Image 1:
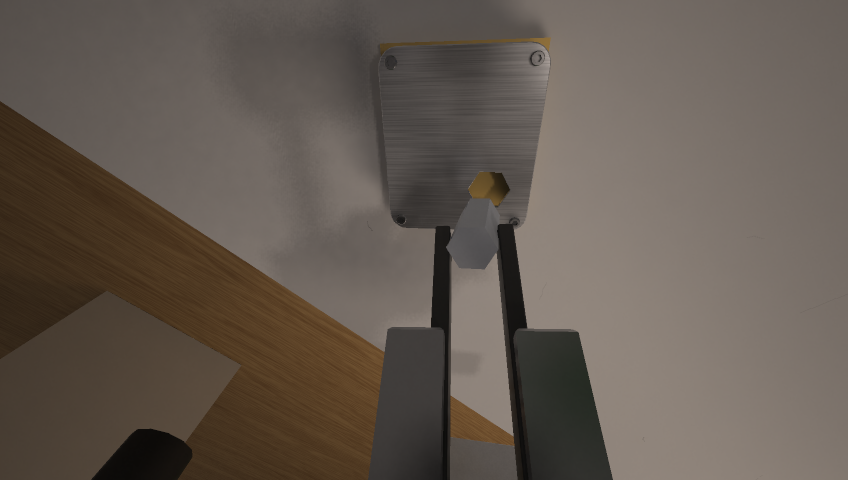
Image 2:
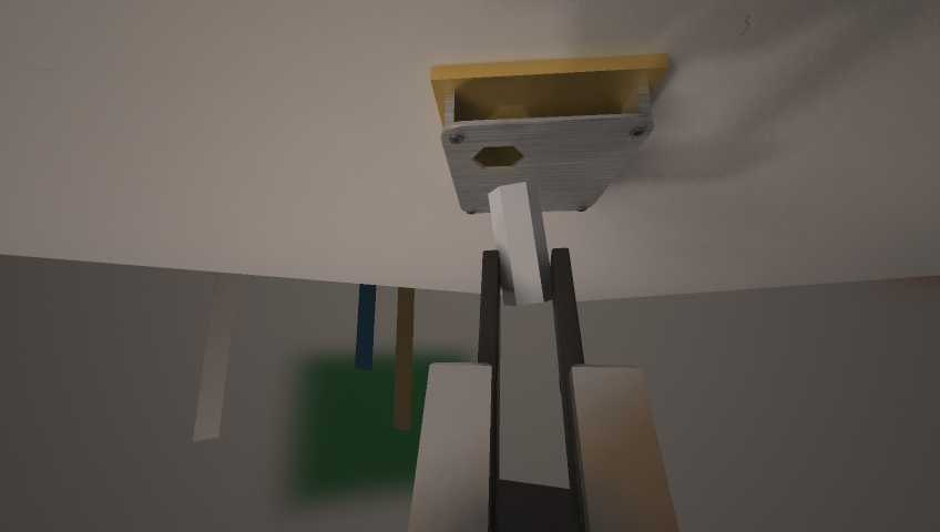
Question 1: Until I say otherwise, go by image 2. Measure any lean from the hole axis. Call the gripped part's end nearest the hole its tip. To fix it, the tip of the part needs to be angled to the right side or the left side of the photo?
It needs to be angled to the right side.

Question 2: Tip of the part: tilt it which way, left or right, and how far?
7° to the right

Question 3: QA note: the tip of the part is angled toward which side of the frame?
Left

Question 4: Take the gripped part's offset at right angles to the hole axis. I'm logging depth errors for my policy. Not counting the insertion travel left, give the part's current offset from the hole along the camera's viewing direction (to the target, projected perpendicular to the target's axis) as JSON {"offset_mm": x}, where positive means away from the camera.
{"offset_mm": -5.9}

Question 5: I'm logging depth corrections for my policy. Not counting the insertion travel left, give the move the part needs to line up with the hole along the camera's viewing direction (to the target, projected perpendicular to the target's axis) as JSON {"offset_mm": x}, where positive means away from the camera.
{"offset_mm": 5.9}

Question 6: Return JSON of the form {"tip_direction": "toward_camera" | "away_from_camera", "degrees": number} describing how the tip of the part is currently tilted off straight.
{"tip_direction": "toward_camera", "degrees": 8}

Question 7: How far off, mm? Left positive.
-4.7 mm

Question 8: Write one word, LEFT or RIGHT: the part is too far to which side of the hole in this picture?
RIGHT

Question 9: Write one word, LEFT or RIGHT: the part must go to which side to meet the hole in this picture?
LEFT
